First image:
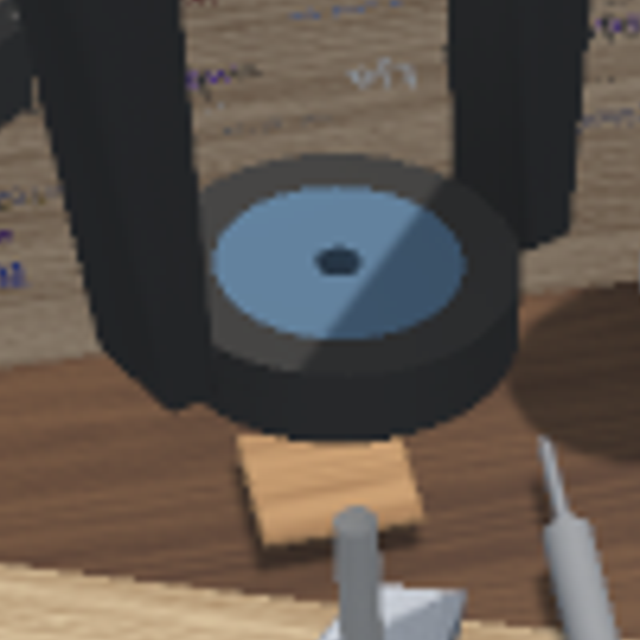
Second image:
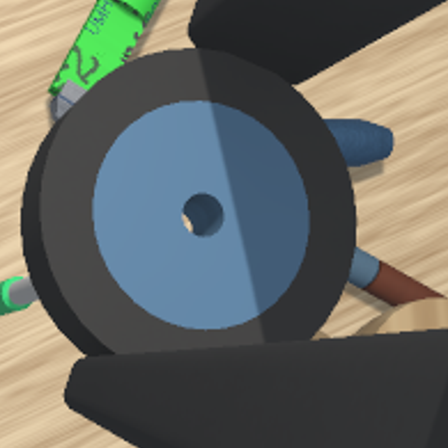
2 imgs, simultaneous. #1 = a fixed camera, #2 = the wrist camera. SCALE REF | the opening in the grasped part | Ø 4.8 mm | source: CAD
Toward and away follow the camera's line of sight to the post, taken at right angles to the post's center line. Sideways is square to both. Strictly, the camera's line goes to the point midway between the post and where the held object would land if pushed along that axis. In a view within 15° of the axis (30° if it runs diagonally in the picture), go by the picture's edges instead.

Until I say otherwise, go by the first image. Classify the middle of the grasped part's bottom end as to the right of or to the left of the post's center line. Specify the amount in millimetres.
1 mm left
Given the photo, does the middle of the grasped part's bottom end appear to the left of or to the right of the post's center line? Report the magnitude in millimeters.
1 mm left
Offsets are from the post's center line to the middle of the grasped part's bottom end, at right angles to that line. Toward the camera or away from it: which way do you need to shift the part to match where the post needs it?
Toward
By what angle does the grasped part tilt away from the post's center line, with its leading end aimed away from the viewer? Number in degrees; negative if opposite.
-1.9
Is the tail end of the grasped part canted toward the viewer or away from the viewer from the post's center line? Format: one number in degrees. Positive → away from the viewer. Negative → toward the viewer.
1.9
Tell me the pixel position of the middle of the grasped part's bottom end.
(338, 335)
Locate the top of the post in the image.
(355, 513)
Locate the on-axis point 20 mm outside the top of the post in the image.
(347, 367)
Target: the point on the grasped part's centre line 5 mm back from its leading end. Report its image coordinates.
(338, 296)
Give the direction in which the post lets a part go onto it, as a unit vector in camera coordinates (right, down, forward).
[-0.01, 0.73, 0.69]
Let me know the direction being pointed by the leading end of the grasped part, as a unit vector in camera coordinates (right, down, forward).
[-0.06, 0.75, 0.66]
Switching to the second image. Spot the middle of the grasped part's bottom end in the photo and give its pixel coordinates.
(172, 230)
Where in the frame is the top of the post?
(125, 257)
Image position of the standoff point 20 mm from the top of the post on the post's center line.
(176, 240)
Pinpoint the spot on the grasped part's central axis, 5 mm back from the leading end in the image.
(188, 222)
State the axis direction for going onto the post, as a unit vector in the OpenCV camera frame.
[-0.22, -0.03, 0.98]
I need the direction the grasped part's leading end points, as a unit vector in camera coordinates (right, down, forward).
[-0.24, 0.03, 0.97]
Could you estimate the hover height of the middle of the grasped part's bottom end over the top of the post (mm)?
23
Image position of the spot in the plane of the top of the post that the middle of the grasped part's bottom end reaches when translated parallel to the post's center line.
(114, 251)
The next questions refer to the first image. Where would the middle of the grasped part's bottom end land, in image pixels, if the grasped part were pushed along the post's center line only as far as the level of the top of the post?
(347, 504)
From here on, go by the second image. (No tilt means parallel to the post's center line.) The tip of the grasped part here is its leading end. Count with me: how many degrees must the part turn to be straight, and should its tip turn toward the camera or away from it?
2.3 degrees, away from the camera.
